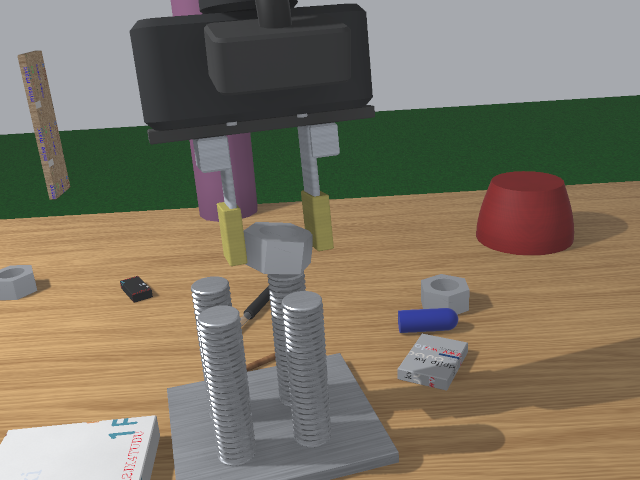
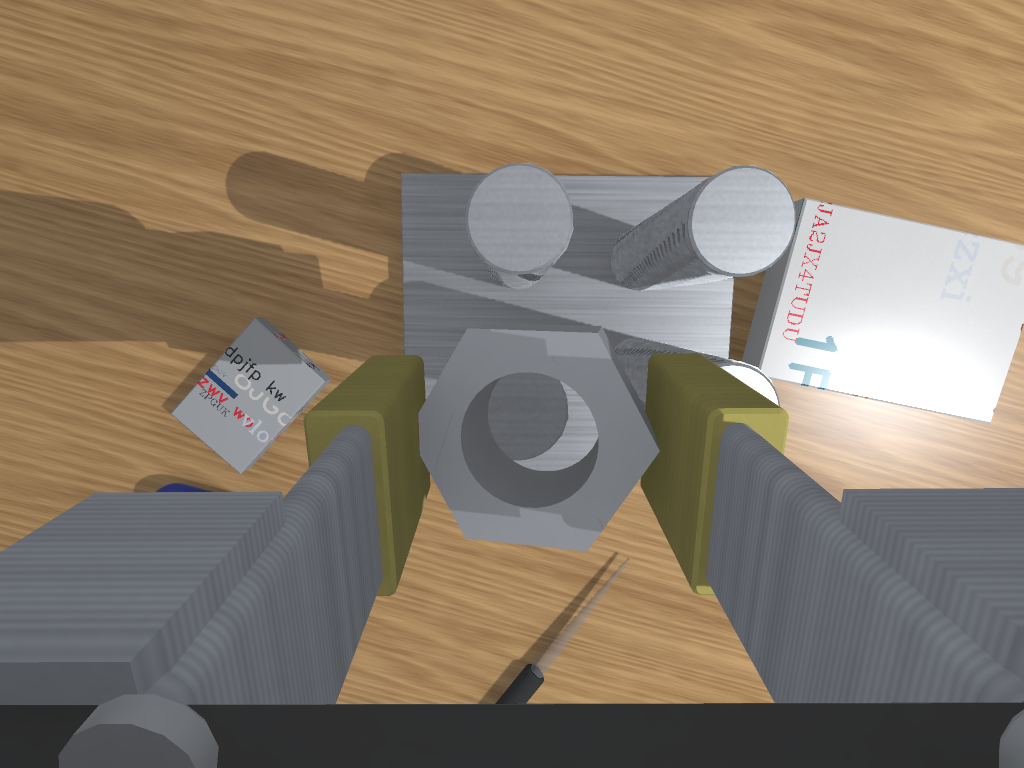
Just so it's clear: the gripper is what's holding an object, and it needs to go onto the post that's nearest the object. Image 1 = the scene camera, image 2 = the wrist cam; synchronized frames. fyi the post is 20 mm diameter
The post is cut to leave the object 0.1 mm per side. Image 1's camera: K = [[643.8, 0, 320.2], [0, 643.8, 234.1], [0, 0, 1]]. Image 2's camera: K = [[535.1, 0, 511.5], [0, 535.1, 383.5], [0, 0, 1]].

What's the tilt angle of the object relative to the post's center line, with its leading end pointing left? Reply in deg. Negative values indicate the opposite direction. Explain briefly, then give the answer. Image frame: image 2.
Leading end at [543, 415]
10 mm back along its center line: [535, 429]
If it were straight, that would be at [547, 428]
The difference has a component of 11.9 px left
At about 6.36 px/mm, that's 11.9 / 6.36 = 1.9 mm
Its back end leans asin(1.9 / 10) = 11° that way, so its leading end points right
Answer: -11

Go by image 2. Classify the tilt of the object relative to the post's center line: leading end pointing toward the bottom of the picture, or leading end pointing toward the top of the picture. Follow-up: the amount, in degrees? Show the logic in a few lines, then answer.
Leading end at [543, 415]
10 mm back along its center line: [535, 429]
If it were straight, that would be at [547, 428]
The difference has a component of 1.3 px toward the bottom of the picture
At about 6.21 px/mm, that's 1.3 / 6.21 = 0.2 mm
Its back end leans asin(0.2 / 10) = 1° that way, so its leading end points toward the top of the picture
Answer: up, 1°

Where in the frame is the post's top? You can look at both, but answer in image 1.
[285, 271]

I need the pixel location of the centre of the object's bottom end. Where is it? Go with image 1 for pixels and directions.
[276, 262]

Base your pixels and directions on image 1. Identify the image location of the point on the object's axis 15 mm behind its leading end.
[278, 235]

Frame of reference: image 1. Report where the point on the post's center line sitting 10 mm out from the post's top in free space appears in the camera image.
[284, 253]

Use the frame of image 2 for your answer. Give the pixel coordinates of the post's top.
[516, 411]

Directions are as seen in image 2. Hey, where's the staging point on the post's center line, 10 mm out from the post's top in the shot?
[517, 422]

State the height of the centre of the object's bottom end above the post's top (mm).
5.7 mm

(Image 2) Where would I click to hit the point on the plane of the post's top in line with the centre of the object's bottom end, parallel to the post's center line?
[542, 409]

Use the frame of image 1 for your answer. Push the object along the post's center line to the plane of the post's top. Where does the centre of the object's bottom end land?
[277, 272]
